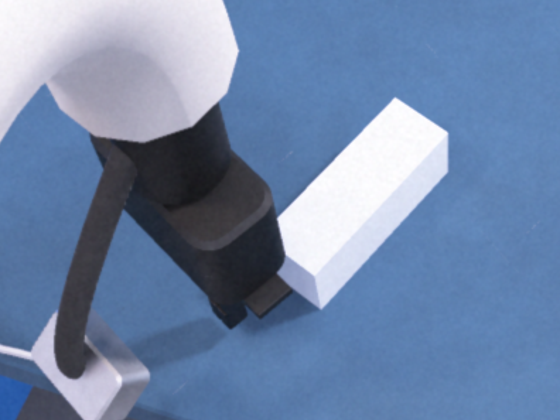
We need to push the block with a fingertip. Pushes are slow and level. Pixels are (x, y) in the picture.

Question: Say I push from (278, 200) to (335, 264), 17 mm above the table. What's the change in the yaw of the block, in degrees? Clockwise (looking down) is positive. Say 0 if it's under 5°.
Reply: -33
